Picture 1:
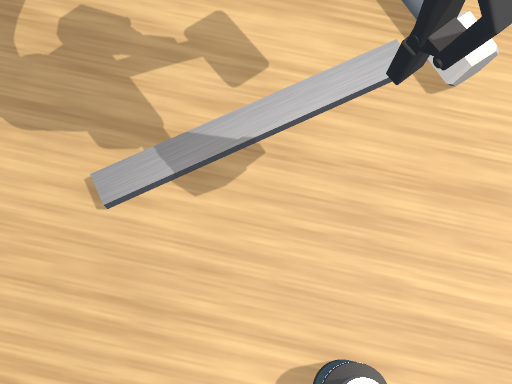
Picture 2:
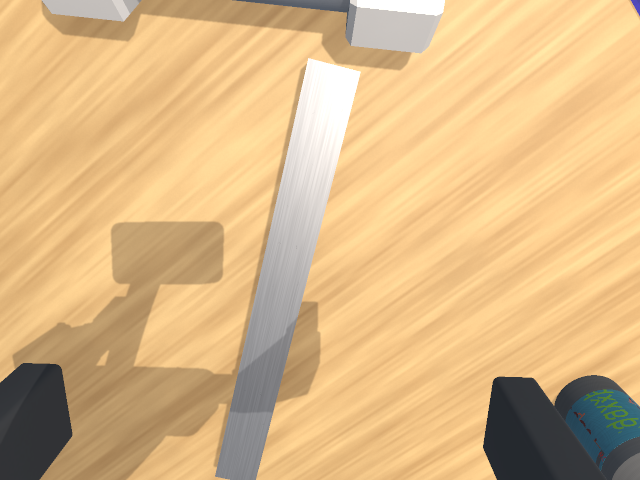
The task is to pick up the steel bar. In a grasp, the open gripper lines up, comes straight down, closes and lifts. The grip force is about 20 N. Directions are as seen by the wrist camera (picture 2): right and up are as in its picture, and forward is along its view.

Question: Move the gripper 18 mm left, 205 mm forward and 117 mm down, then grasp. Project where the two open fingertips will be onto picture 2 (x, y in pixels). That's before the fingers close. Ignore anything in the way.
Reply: (207, 471) and (349, 475)

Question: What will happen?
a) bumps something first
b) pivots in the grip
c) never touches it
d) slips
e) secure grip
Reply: b
